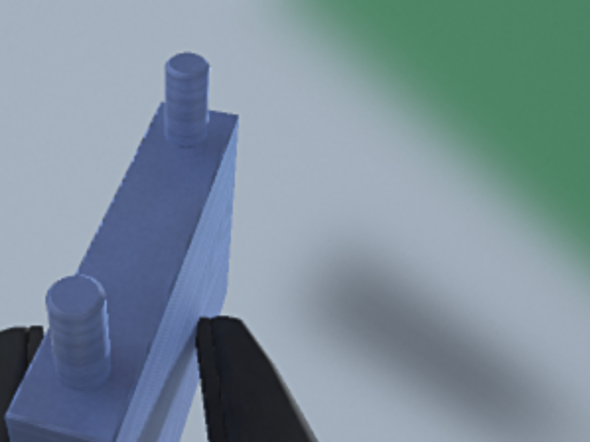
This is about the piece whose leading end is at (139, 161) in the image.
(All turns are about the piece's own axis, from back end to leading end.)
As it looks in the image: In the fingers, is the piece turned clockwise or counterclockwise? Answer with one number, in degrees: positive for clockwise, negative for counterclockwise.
21
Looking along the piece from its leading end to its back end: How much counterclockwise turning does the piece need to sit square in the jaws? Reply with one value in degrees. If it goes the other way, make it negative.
21
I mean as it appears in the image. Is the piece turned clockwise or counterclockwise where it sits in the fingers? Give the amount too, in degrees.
21 deg clockwise
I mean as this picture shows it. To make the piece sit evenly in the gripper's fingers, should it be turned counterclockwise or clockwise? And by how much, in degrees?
21 deg counterclockwise
